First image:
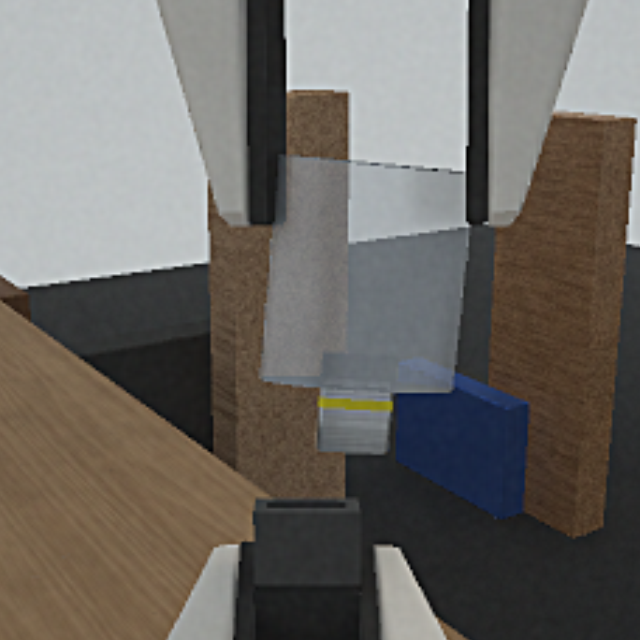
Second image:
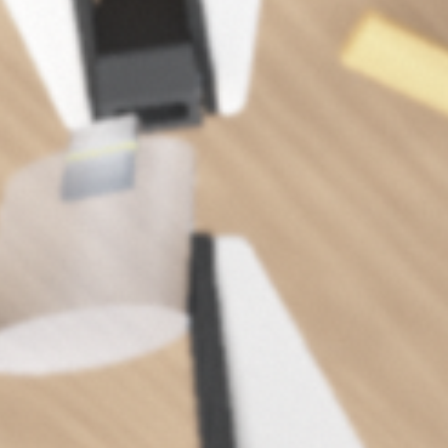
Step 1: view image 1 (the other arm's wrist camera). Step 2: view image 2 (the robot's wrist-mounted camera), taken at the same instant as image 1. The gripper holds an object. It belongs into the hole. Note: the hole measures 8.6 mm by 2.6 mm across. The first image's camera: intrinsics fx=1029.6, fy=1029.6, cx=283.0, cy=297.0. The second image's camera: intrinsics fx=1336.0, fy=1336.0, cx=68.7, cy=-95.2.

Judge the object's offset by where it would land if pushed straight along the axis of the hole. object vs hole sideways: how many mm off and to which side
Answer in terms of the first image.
4.6 mm, right
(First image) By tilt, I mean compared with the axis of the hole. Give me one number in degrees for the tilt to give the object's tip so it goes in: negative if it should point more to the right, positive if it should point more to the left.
-5°
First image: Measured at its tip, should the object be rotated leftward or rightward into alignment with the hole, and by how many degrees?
Rightward, 5°
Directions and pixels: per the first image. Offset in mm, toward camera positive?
4.8 mm
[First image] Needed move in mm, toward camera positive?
-4.8 mm
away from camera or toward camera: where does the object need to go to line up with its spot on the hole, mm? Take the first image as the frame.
away from camera, 4.8 mm
